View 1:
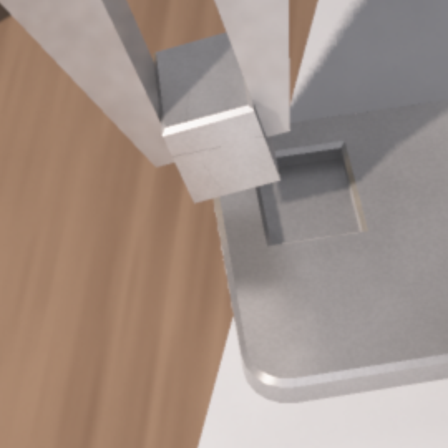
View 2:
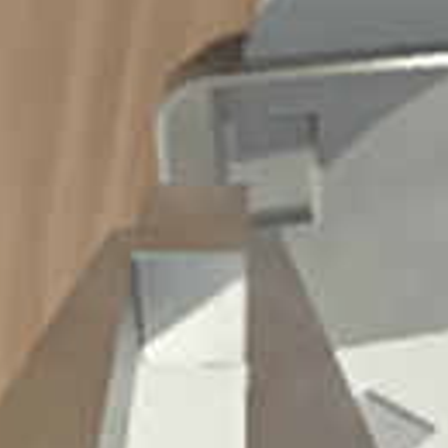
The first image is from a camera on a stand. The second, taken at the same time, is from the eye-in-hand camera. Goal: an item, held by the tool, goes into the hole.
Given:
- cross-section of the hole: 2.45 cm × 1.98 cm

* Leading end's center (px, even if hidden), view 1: (231, 153)
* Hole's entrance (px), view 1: (307, 191)
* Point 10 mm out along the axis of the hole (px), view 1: (306, 161)
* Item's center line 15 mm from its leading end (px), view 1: (211, 104)
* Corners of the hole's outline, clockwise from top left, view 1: (254, 157), (341, 144), (362, 228), (271, 242)
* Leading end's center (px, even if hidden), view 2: (199, 234)
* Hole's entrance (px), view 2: (266, 178)
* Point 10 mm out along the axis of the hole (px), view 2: (277, 205)
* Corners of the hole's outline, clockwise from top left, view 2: (213, 128), (316, 117), (315, 224), (219, 237)
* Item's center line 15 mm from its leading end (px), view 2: (194, 284)
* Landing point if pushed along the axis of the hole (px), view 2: (187, 189)
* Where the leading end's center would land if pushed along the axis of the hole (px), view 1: (236, 203)

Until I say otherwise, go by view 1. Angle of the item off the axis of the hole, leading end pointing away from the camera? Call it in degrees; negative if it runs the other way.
1

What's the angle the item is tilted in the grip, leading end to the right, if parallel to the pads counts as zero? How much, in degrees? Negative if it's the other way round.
0

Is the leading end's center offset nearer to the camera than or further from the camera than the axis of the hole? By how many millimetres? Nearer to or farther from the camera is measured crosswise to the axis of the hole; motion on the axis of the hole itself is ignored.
2 mm nearer

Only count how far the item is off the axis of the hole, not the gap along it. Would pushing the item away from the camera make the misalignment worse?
No

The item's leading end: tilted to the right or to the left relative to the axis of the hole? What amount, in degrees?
11 degrees right

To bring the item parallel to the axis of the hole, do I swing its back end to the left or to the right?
Right

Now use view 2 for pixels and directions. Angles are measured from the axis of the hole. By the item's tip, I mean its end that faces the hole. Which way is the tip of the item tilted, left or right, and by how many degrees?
Right, 11 degrees

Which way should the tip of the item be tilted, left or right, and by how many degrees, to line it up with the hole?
Left, 11 degrees
